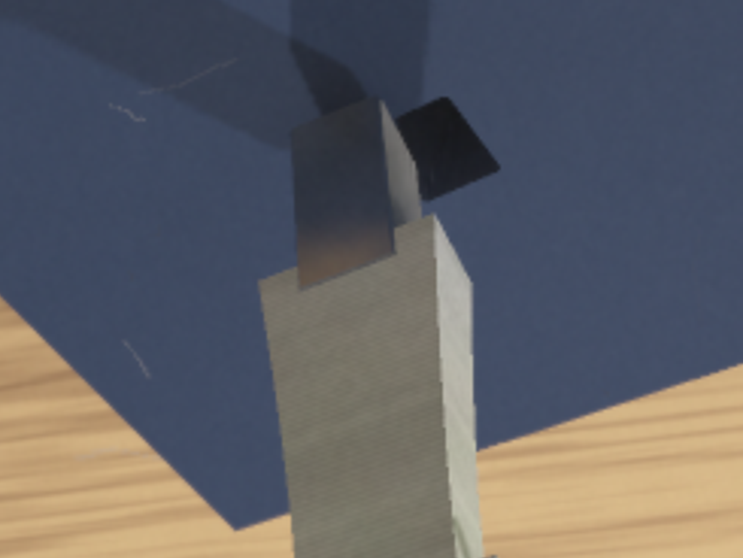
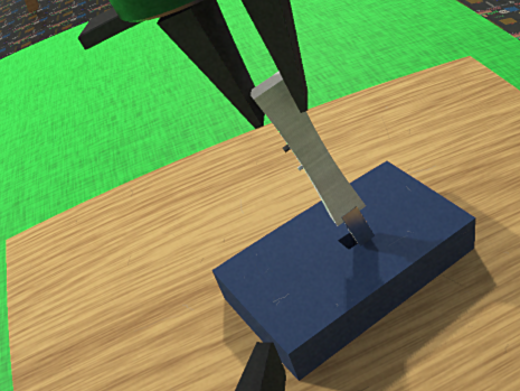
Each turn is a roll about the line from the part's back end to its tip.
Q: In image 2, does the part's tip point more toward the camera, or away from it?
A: away
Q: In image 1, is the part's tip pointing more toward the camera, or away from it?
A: away
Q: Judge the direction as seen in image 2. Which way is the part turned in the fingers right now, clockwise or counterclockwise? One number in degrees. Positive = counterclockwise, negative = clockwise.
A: 22.7
